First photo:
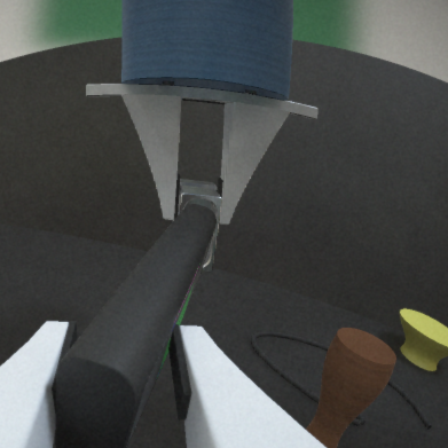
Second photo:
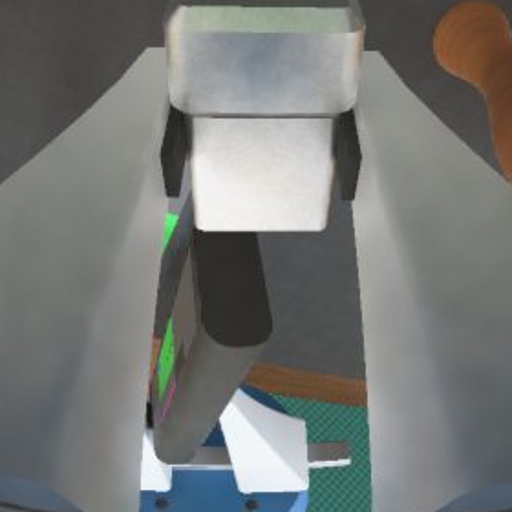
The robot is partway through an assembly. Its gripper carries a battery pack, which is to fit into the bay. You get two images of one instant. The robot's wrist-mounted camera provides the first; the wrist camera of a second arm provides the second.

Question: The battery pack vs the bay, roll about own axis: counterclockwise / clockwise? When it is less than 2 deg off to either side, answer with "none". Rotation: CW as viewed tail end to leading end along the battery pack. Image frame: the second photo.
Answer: clockwise

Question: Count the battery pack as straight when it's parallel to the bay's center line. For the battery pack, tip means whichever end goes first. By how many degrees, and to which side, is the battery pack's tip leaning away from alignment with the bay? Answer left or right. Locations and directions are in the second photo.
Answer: 14 degrees, right

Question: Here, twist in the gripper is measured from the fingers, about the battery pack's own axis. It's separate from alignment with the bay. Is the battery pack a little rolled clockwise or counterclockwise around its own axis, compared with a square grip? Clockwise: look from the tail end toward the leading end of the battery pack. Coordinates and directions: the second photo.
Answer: clockwise

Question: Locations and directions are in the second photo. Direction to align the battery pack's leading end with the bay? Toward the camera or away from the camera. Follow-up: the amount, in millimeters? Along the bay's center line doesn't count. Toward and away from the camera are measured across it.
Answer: away, 5 mm

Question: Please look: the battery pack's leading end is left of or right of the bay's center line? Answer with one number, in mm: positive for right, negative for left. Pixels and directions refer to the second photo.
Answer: -6

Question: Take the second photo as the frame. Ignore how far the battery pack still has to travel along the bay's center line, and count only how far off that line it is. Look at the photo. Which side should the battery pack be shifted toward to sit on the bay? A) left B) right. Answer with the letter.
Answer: B

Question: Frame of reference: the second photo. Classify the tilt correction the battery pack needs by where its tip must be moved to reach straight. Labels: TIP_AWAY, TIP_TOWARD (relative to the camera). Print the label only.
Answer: TIP_AWAY

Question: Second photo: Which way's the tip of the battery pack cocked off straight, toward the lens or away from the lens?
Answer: Toward
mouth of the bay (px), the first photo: [197, 234]
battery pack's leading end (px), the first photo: [191, 244]
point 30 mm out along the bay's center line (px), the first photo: [203, 257]
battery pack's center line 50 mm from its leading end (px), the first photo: [156, 307]
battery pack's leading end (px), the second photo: [231, 273]
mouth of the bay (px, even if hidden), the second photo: [260, 145]
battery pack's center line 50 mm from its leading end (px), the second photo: [191, 370]
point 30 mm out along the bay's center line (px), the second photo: [258, 255]
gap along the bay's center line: 30 mm
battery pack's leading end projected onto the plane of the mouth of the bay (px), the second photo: [226, 164]
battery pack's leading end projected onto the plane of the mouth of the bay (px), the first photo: [187, 223]
